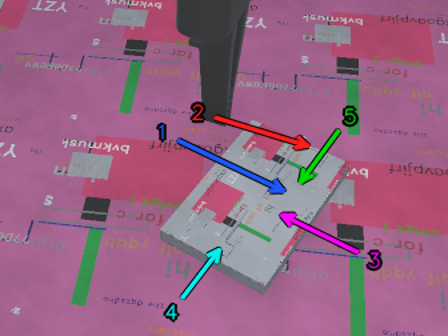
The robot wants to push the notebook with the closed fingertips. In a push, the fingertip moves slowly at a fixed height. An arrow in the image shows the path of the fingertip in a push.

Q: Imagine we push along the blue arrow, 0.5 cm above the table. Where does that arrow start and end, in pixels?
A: From (179, 140) to (282, 190)

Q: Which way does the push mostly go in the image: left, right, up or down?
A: right

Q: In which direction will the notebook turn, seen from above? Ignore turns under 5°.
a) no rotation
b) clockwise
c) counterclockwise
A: b
